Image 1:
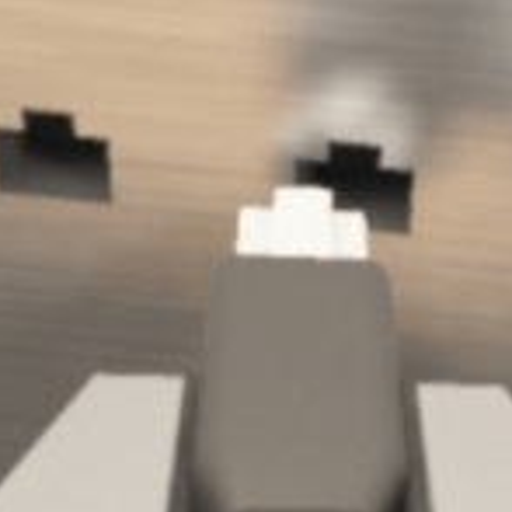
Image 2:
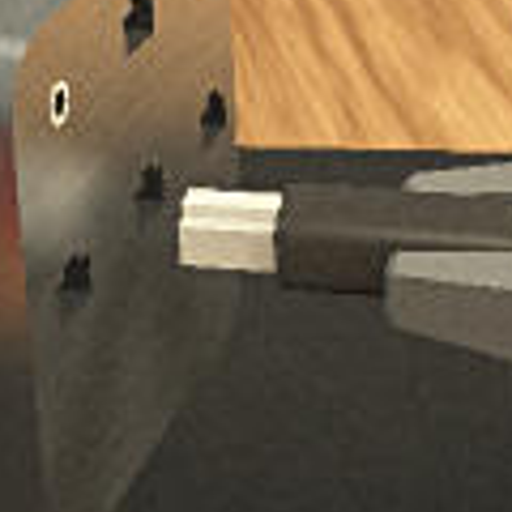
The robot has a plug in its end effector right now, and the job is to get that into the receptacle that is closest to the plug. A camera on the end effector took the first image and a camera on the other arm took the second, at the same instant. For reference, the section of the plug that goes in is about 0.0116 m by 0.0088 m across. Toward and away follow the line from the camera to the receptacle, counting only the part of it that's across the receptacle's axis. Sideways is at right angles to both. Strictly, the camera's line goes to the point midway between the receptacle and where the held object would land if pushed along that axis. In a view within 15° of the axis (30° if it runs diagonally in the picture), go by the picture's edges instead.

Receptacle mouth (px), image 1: [353, 197]
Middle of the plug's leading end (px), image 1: [301, 242]
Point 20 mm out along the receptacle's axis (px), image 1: [325, 285]
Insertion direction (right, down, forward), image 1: [0.07, -0.61, 0.79]
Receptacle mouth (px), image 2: [150, 199]
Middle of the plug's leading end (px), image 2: [186, 227]
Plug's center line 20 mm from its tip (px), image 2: [315, 237]
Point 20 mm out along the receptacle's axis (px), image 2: [270, 216]
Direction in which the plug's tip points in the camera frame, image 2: [-0.94, -0.02, 0.33]
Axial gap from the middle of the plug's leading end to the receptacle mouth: 7.6 mm
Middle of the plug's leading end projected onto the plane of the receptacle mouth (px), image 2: [141, 221]
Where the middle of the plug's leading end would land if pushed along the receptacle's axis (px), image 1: [313, 210]
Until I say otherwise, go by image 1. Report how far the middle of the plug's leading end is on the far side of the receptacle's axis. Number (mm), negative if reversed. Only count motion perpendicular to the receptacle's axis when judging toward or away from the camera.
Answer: 2.9
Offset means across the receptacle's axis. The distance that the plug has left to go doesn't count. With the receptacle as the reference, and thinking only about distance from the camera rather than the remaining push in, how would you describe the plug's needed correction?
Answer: Closer to the camera
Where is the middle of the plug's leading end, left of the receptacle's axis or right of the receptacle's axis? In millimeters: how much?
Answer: Left, 3.4 mm
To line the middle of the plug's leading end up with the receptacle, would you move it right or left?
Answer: Right
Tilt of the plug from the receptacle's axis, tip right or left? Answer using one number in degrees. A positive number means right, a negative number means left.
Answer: -8
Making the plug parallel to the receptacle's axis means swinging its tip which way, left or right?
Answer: Right
